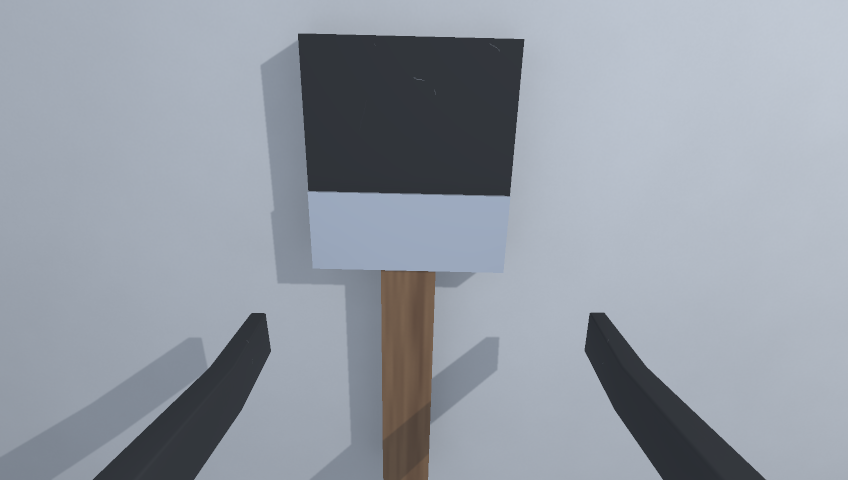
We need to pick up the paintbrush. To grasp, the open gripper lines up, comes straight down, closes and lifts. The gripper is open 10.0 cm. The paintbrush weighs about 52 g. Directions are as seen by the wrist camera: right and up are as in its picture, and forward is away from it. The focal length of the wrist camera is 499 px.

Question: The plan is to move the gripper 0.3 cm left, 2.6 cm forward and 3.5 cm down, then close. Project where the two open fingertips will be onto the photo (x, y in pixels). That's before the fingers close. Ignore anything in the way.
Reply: (283, 414) and (557, 414)

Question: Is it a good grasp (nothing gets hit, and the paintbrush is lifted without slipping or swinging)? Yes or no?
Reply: No

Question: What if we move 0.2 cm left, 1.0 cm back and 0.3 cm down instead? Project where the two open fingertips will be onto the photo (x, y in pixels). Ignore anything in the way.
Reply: (252, 349) and (592, 349)

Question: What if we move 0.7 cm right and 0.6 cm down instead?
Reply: (290, 352) and (608, 352)

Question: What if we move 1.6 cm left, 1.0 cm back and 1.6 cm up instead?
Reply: (203, 285) and (544, 284)
